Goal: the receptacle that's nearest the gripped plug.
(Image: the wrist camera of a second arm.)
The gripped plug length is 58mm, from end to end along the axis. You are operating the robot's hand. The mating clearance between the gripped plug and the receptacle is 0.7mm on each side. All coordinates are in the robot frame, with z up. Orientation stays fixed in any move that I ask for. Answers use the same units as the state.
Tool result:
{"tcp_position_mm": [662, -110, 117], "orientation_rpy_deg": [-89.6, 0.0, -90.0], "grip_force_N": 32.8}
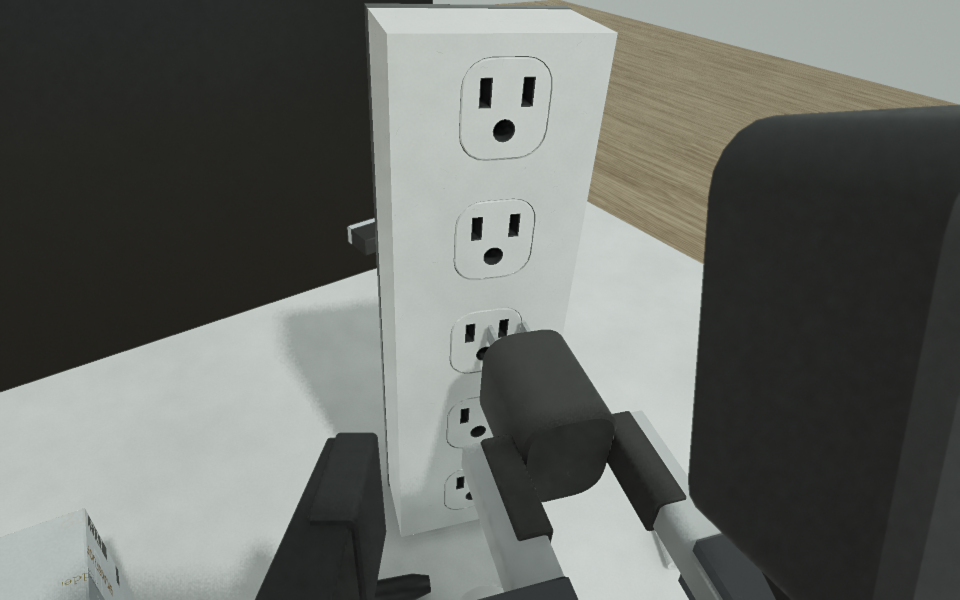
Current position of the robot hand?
[662, -110, 117]
